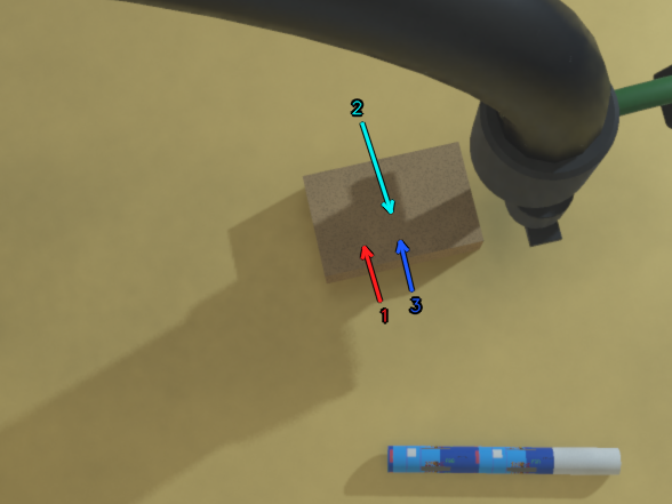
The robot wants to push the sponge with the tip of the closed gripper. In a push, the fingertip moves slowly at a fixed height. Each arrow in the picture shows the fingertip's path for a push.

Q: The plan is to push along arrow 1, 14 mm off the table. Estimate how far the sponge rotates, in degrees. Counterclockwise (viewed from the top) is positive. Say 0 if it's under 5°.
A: -15
